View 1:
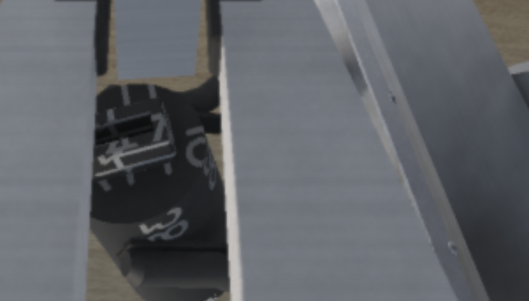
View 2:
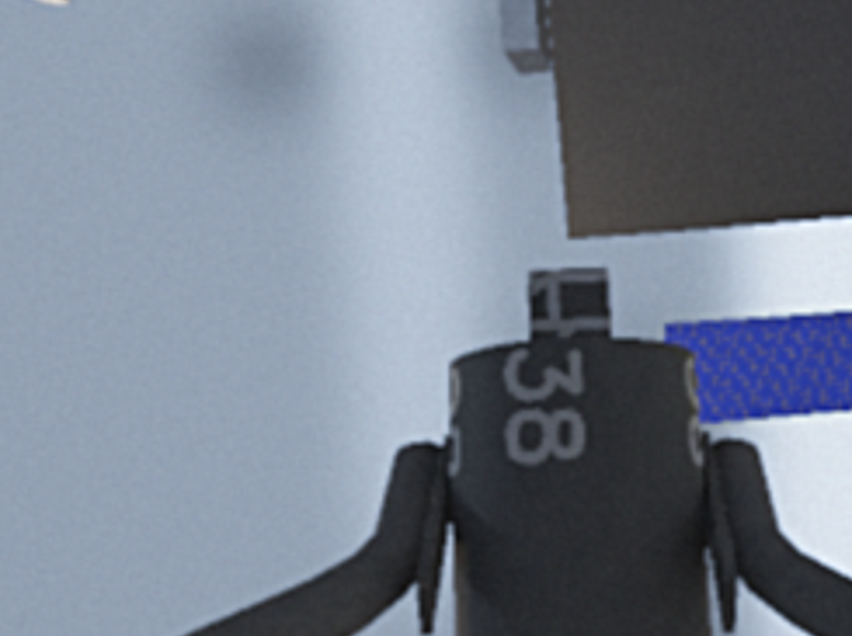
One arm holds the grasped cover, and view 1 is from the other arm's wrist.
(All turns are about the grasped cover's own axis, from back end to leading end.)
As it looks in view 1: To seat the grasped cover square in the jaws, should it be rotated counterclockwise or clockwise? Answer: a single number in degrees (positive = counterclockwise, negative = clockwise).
0
